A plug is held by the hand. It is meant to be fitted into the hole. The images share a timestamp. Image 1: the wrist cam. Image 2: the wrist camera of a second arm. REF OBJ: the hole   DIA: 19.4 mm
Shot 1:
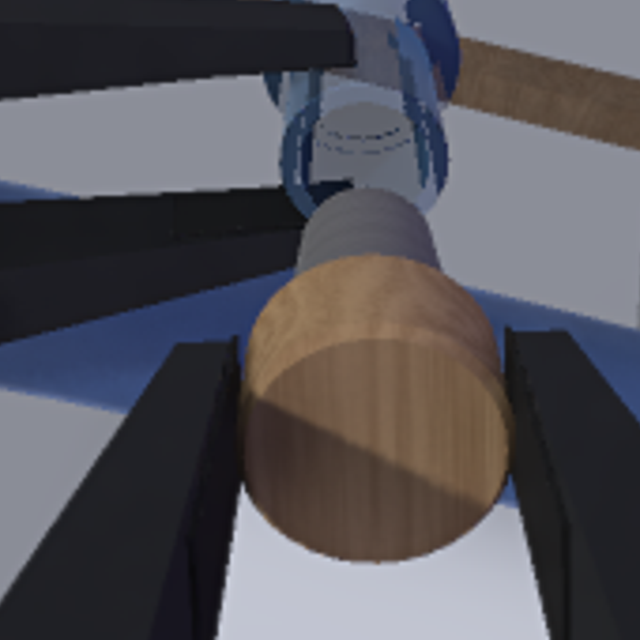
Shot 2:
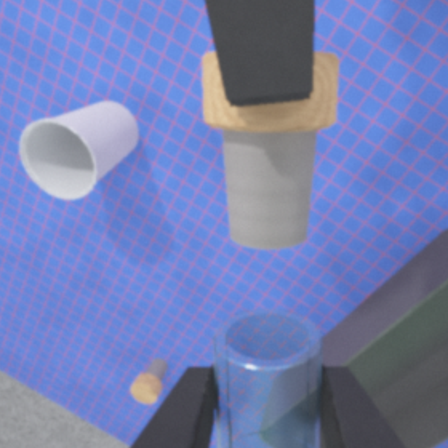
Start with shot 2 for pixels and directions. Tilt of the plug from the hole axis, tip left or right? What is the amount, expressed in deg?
1° left
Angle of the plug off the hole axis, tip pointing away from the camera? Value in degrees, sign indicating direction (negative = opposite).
0
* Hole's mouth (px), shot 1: (364, 163)
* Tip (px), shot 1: (367, 247)
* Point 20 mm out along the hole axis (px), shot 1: (366, 229)
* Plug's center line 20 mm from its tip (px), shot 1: (371, 341)
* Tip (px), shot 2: (268, 235)
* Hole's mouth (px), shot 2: (267, 334)
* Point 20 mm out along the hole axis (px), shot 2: (267, 253)
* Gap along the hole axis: 24 mm
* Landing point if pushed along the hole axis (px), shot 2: (268, 334)
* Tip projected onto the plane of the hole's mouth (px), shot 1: (364, 164)
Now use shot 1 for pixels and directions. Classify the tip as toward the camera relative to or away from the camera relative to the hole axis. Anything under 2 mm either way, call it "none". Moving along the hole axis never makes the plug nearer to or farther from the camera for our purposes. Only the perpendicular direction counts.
none
